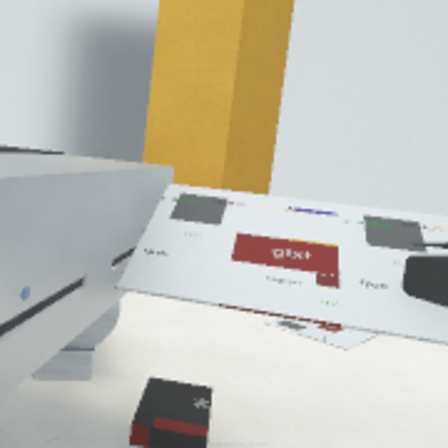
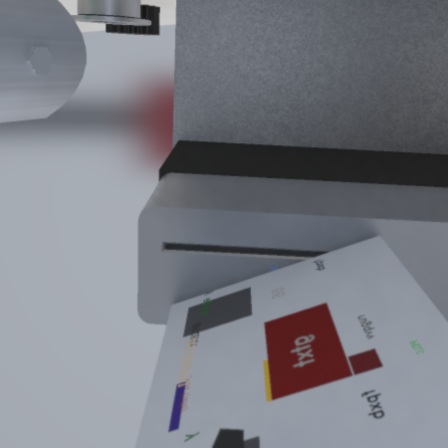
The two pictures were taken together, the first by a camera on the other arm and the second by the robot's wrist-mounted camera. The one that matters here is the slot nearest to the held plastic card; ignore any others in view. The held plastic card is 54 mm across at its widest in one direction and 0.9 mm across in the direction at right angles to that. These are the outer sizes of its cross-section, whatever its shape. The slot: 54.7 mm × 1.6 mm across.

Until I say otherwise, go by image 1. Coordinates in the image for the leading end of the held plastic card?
(145, 228)
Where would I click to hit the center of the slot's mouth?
(142, 246)
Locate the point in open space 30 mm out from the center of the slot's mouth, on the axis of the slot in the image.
(256, 263)
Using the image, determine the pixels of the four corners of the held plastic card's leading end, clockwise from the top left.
(167, 185), (167, 188), (117, 286), (117, 282)
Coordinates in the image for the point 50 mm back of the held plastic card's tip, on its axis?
(344, 256)
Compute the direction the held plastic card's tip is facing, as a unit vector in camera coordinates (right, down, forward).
[-0.96, -0.13, 0.25]
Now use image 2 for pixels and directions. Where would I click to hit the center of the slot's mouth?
(275, 253)
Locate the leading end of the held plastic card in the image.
(273, 272)
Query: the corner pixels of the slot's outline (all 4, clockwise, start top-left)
(166, 244), (385, 255), (384, 262), (166, 250)
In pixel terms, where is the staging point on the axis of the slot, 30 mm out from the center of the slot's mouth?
(286, 311)
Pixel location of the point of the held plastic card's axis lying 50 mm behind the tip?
(295, 401)
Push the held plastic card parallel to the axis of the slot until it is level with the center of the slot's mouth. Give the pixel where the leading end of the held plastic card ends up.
(273, 271)
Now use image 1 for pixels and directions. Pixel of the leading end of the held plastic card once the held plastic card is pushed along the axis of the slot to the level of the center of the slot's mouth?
(144, 228)
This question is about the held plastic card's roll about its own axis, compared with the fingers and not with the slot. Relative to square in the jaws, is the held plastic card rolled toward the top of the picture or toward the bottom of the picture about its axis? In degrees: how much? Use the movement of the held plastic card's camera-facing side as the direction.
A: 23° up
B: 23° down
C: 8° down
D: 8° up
B
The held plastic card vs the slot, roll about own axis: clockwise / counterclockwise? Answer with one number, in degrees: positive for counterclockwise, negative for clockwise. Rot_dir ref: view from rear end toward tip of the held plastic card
23
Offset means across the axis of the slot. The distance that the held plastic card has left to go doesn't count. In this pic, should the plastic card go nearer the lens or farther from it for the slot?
Farther
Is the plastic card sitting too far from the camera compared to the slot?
No
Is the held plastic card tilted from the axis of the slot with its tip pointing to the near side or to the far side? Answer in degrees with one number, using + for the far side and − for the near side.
0
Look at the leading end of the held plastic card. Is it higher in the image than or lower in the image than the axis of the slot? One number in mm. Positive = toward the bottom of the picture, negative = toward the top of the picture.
-4.8
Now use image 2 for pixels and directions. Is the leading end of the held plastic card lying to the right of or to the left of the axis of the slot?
Left
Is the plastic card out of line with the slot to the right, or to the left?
left
